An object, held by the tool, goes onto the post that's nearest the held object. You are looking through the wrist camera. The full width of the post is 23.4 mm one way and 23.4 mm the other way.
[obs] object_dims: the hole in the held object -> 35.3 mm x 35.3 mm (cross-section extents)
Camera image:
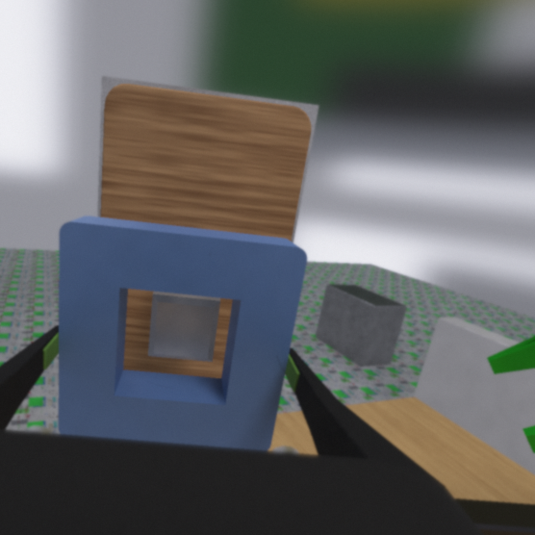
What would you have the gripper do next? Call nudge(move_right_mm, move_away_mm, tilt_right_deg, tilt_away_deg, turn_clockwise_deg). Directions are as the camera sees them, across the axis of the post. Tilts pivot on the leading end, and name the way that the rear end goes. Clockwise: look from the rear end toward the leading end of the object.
nudge(2.1, 1.0, 0, 0, 0)
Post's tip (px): (183, 331)
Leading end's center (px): (177, 328)
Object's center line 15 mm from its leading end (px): (175, 345)
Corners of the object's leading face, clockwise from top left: (77, 214), (294, 239), (260, 422), (73, 407)
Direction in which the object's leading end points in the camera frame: [-0.03, -0.31, 0.95]
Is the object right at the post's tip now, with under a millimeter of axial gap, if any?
Yes
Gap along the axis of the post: 0.6 mm
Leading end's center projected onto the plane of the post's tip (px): (177, 327)
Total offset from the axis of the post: 2.4 mm
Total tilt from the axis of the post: 0.5°
